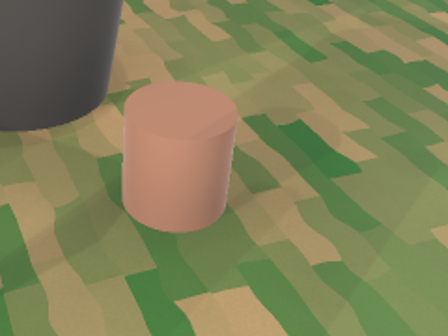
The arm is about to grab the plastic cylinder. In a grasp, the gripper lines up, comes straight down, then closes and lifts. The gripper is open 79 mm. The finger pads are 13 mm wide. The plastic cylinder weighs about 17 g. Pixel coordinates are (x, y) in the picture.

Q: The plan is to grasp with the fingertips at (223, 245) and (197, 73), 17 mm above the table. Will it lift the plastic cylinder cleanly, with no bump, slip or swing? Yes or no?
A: Yes
